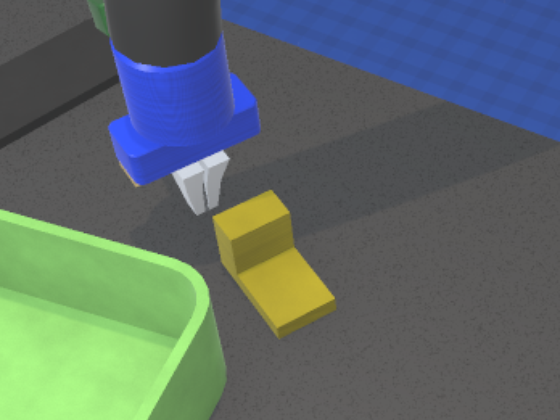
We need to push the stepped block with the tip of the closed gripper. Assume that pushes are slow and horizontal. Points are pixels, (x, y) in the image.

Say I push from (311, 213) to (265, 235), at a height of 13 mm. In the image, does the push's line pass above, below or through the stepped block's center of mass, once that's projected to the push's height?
Above it

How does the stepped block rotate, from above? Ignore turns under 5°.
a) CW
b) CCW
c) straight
b
